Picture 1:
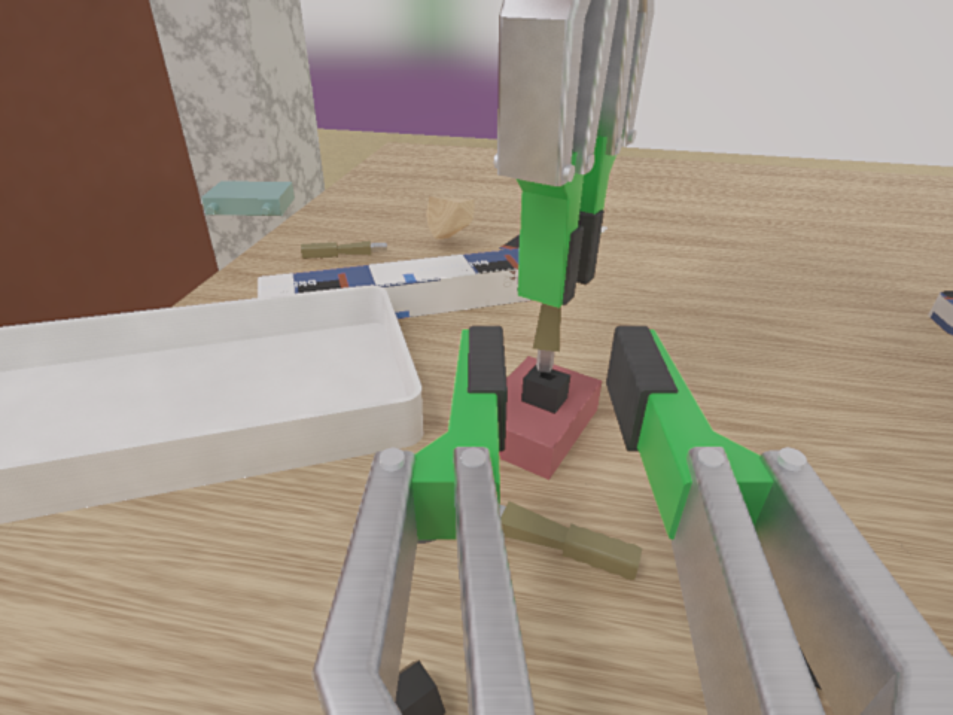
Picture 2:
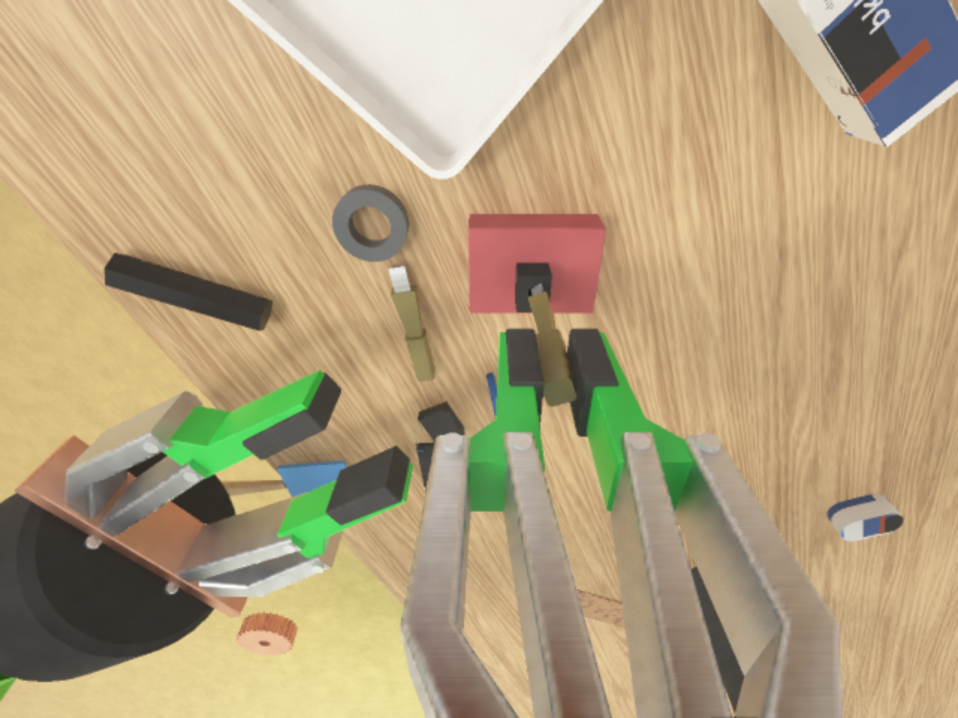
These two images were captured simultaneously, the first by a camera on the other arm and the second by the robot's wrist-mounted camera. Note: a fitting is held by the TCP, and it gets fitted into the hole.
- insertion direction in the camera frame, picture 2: [0.00, -0.57, 0.82]
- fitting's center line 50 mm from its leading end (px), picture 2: (554, 371)
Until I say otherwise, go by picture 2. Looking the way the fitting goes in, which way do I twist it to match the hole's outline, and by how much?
Clockwise, 21°
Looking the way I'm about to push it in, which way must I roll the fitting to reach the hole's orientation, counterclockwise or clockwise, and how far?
Clockwise, 21°.
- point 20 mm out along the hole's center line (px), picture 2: (538, 321)
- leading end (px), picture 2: (538, 292)
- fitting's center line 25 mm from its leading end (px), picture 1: (549, 316)
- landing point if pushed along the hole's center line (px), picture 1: (543, 373)
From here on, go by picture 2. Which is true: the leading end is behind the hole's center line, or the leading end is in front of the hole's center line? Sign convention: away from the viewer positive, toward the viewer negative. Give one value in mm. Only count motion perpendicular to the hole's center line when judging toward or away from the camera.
-1.7
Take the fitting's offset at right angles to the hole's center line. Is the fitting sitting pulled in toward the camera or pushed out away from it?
Pulled in toward the camera, 1.7 mm.
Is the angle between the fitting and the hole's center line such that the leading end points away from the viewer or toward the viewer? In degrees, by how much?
0°
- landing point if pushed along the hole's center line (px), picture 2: (537, 289)
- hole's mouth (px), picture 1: (547, 376)
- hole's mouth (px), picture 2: (533, 294)
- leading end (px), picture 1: (544, 369)
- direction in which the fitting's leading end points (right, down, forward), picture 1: [-0.02, 0.83, 0.56]
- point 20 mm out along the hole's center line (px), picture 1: (551, 334)
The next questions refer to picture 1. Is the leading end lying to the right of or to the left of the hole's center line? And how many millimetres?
left, 1.4 mm
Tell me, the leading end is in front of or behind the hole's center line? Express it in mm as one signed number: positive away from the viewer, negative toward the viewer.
2.0
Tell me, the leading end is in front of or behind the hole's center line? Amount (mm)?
behind, 2.0 mm
